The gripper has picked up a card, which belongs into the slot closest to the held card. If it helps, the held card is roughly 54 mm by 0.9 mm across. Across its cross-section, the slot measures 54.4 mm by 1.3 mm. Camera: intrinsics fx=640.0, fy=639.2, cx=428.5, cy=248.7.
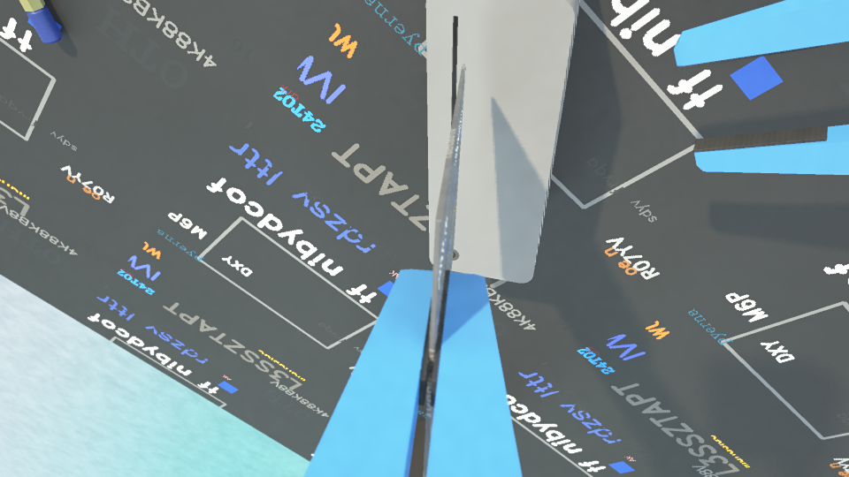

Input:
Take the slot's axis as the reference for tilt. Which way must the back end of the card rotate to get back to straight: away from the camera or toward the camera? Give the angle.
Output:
Away from the camera, 17.9°

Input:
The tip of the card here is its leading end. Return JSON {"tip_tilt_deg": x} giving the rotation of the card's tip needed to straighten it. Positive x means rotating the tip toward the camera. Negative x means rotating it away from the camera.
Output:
{"tip_tilt_deg": 17.9}

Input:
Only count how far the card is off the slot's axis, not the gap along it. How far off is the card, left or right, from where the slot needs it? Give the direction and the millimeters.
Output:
7 mm right

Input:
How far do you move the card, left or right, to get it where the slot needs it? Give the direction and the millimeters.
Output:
7 mm left

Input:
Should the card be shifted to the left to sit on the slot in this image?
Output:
Yes

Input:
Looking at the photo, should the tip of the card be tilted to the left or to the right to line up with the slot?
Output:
To the right.

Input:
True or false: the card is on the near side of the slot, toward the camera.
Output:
False

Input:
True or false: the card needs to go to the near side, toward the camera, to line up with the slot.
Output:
True

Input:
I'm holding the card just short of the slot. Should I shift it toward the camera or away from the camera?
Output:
I should shift it toward the camera.
